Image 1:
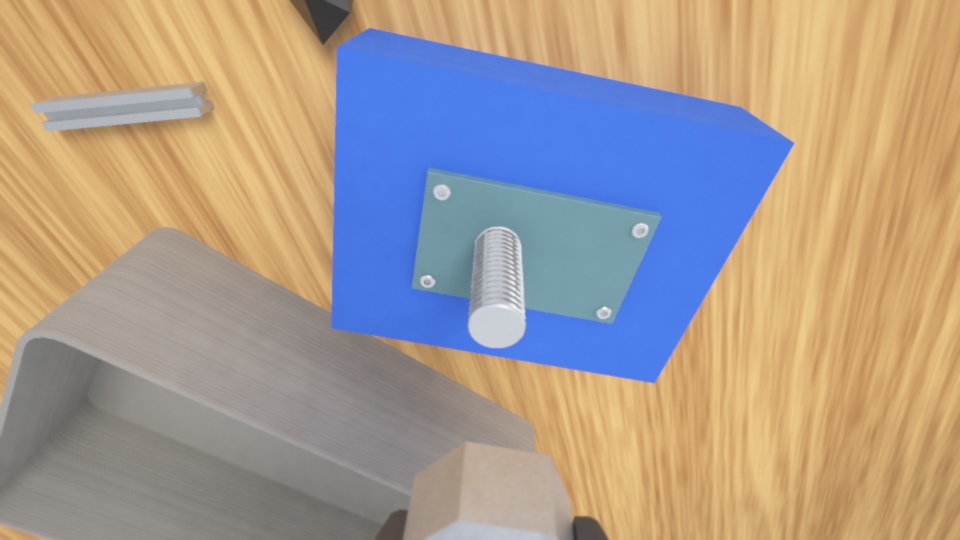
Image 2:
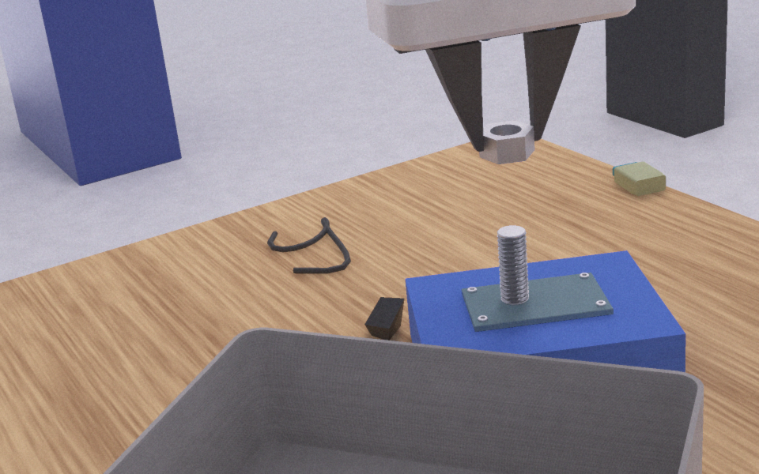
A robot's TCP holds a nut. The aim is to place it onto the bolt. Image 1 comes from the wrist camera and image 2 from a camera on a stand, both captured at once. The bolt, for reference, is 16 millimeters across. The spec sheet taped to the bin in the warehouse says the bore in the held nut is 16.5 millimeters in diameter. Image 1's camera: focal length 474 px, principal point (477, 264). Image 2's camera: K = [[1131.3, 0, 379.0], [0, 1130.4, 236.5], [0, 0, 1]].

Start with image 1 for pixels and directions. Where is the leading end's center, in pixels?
(493, 486)
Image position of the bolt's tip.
(496, 328)
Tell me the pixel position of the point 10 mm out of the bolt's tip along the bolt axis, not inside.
(495, 355)
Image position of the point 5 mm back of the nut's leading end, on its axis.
(492, 513)
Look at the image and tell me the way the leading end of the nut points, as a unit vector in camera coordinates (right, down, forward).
[0.06, -0.57, 0.82]
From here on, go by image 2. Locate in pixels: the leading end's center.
(507, 154)
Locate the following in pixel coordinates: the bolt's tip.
(511, 230)
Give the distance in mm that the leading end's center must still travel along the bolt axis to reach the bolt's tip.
44.5 mm
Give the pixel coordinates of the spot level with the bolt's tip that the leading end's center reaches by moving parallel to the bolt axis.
(511, 230)
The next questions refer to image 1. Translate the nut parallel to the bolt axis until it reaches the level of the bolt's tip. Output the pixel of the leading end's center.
(496, 328)
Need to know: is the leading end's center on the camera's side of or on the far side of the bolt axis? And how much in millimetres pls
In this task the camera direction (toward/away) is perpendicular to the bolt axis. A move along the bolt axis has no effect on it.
0.0 mm
